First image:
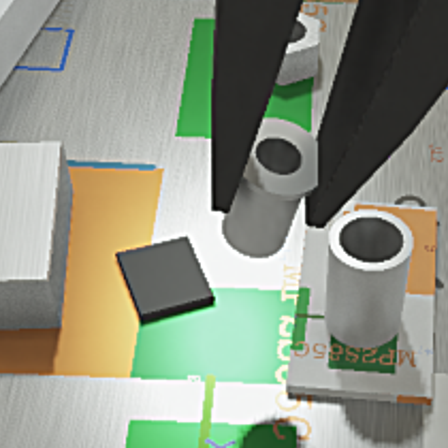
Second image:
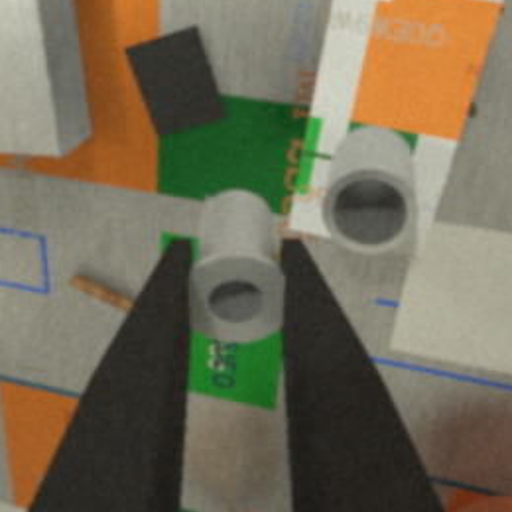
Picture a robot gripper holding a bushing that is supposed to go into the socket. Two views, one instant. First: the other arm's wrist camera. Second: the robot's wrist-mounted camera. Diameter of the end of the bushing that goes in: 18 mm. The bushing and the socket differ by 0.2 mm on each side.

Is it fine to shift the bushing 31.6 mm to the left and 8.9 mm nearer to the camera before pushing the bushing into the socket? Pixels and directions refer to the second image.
Not yet. That move goes the wrong way. Swing the bushing's rear end 14° to the left and 5° nearer to the camera, pivoting on its leading end. Shift the bushing 31.6 mm to the right and 8.9 mm nearer to the camera. Then push it straight in.
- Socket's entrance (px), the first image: (371, 239)
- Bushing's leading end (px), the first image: (253, 231)
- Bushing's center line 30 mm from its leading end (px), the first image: (278, 156)
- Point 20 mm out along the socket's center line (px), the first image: (376, 184)
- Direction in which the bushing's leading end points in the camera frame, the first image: [-0.26, 0.45, 0.86]
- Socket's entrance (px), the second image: (369, 212)
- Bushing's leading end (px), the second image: (236, 220)
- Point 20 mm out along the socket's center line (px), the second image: (367, 252)
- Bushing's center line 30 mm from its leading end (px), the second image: (236, 300)
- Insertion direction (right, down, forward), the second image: [0.22, -0.42, 0.88]
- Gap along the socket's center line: 6.0 mm
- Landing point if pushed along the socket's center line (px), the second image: (241, 209)
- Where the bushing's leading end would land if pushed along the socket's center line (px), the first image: (254, 247)
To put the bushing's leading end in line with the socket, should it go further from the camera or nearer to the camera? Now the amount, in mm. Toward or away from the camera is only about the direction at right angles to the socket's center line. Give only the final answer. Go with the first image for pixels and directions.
Further, 5.2 mm
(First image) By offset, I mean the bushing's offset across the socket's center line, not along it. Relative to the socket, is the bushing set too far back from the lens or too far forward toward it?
Too far forward toward the lens, 5.2 mm.
